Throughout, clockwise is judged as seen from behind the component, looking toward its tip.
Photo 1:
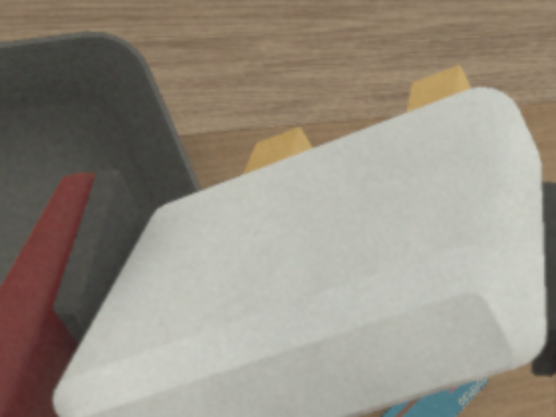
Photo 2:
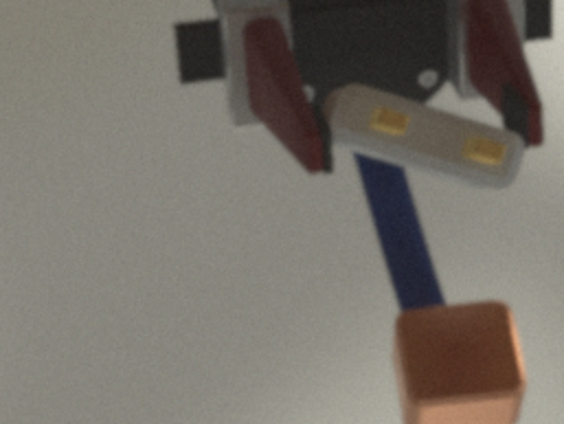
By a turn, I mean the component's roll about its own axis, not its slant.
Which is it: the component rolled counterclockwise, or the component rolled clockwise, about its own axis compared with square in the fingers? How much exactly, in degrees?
counterclockwise, 24°
